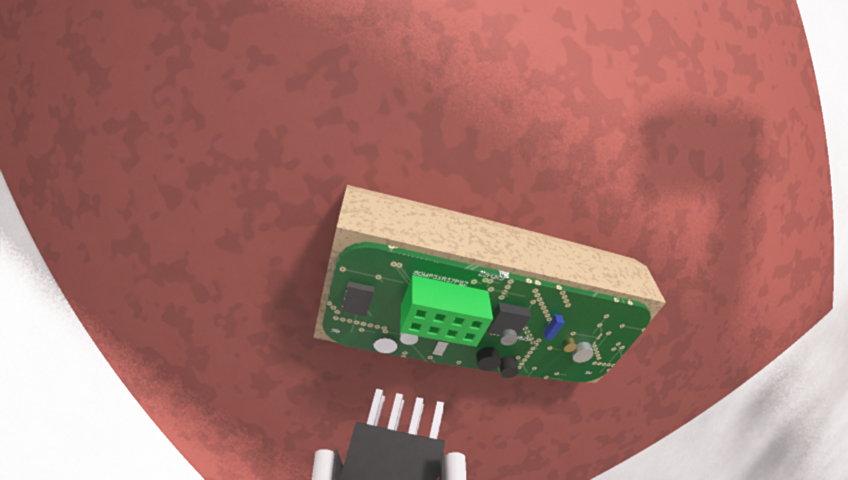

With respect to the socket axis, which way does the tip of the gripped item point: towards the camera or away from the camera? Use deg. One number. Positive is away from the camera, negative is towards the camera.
-16
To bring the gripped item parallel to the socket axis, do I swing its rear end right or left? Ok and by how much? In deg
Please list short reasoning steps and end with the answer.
Tip at (410, 399)
20 mm back along its center line: (391, 476)
If it were straight, that would be at (409, 472)
The difference has a component of 19.9 px left
At about 4.34 px/mm, that's 19.9 / 4.34 = 4.6 mm
Its rear end leans asin(4.6 / 20) = 13° that way, so its tip points right
=> right, 13 degrees
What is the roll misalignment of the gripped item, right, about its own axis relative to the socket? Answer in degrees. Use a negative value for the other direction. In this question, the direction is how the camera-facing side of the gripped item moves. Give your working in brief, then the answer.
Across its tip, its midline runs from (377, 392) to (443, 406)
Matched to the socket, that would run from (378, 390) to (441, 408)
So it's rolled about 16° left
=> -16
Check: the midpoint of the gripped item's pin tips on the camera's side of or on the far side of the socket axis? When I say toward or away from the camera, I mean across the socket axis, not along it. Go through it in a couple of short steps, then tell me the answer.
Tip at (410, 399), socket at (446, 326)
Gap along the axis ≈ 17.5 mm
Pushed straight in, it lands at (410, 346)
Its miss has a component of 18.9 px away from the camera
Scale that way ≈ 2.4 px/mm
Offset = 18.9 / 2.4 = 7.9 mm
=> far side
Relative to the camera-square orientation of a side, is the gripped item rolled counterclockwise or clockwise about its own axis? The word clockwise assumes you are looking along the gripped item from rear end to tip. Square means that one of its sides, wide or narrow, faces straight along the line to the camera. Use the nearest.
counterclockwise
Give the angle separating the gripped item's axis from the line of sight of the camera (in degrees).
75 degrees
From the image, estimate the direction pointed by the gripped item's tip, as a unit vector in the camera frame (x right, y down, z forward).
[0.21, -0.79, 0.58]
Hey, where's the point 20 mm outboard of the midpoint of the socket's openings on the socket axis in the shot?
(450, 389)
